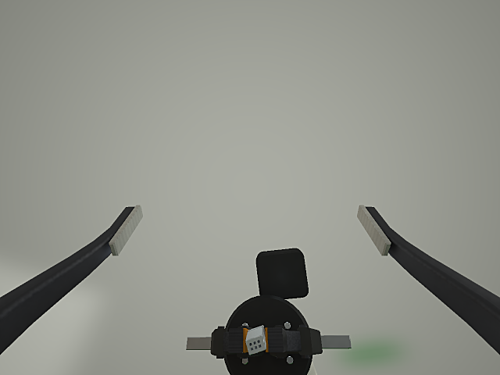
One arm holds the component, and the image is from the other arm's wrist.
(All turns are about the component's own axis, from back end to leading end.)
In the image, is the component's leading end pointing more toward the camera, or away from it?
toward
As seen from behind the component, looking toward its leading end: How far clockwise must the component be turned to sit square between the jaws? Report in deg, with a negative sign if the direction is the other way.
-16
